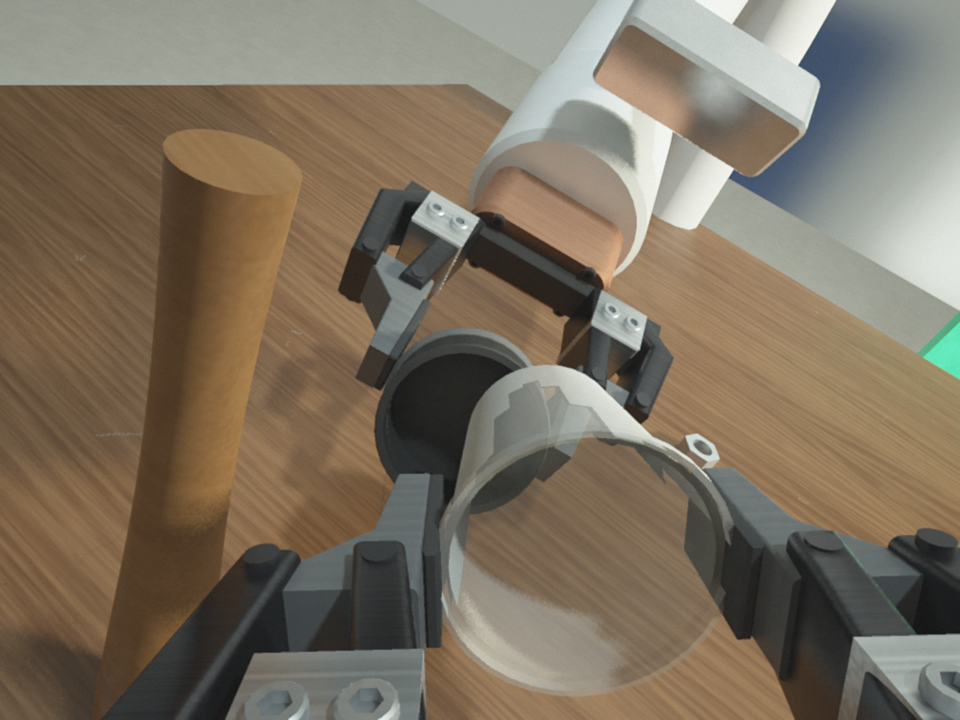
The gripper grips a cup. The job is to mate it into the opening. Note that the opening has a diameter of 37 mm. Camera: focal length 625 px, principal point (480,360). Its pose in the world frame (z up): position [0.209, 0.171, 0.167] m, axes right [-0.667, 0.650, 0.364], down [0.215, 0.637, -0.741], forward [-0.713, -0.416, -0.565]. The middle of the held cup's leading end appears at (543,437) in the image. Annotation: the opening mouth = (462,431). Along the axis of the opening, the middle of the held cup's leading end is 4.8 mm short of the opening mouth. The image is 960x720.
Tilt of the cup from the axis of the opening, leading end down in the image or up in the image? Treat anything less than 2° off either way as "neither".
Up

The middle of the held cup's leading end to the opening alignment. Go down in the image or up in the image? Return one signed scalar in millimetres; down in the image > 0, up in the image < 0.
-0.3

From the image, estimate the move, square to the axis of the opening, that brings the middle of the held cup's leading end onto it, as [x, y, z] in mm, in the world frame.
[12.4, -12.0, -6.4]

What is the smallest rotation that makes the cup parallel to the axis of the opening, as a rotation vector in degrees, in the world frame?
[6, -5, -4]

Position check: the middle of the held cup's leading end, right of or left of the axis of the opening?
Right

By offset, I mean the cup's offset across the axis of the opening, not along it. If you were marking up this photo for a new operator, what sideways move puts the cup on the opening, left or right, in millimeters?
Left, 18.4 mm

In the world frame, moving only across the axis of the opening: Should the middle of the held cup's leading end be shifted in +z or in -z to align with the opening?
-z

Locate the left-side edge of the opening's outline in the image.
(383,431)

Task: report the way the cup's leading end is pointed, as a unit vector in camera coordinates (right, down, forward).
[-0.03, -0.28, 0.96]

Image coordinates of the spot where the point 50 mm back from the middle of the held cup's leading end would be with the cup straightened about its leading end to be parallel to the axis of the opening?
(582,527)

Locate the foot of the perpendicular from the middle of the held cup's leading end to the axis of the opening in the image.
(462,436)

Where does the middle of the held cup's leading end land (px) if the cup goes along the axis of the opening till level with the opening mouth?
(541,432)
